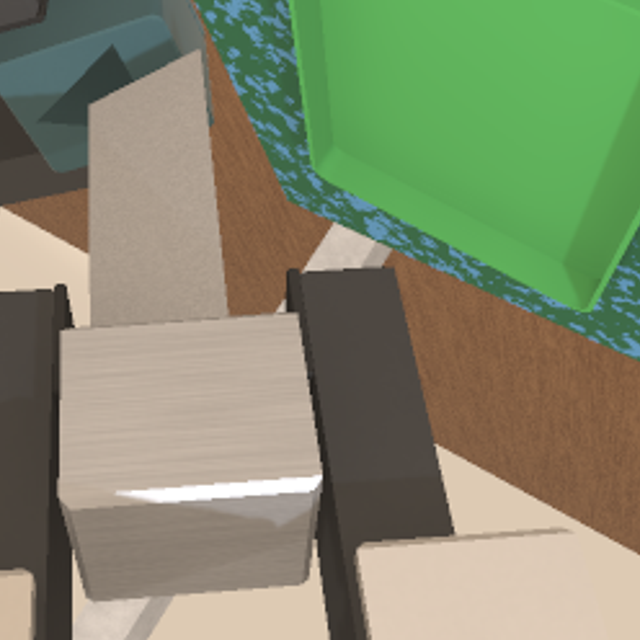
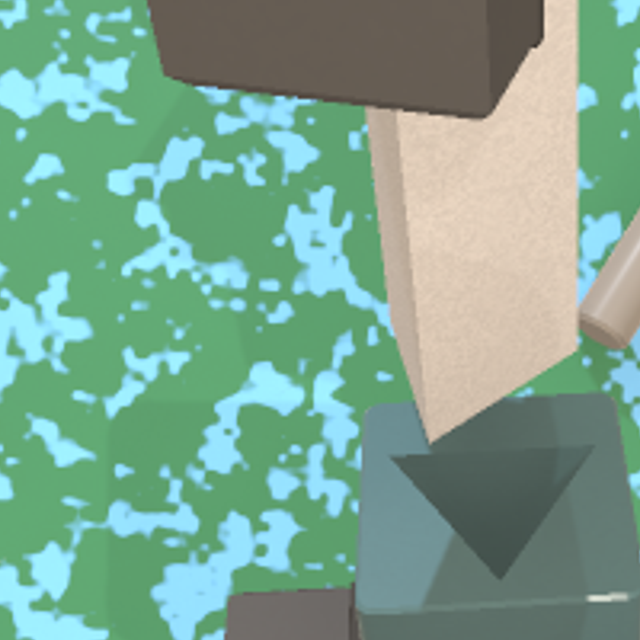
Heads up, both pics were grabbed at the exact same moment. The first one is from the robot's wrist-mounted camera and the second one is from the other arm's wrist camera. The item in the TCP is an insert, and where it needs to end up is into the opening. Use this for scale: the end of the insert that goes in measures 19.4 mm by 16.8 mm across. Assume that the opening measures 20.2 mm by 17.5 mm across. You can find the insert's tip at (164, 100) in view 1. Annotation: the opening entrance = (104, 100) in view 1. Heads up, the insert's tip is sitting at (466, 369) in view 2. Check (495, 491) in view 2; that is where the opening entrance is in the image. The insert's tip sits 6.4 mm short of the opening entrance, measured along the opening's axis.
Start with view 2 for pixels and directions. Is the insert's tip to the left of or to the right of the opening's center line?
Left
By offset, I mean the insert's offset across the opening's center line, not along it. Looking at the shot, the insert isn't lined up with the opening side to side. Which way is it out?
Left
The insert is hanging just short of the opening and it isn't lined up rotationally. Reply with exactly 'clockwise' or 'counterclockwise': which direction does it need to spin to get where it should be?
counterclockwise
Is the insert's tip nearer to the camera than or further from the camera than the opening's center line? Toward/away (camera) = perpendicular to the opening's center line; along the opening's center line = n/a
Further
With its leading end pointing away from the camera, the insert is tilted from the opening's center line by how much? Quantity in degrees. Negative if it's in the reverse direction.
0
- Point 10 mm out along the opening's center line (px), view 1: (104, 146)
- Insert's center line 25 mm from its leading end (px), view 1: (173, 229)
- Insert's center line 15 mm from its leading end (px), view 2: (456, 235)
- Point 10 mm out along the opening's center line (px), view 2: (490, 409)
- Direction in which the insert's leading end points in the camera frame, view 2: [0.00, 0.72, 0.69]
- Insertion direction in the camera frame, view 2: [0.00, 0.72, 0.70]
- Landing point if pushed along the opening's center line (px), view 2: (469, 420)
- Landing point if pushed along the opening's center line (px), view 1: (162, 71)
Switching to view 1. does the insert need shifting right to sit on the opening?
no
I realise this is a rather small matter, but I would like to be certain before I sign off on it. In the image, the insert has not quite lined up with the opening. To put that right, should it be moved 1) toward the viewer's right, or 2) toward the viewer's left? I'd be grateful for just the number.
2
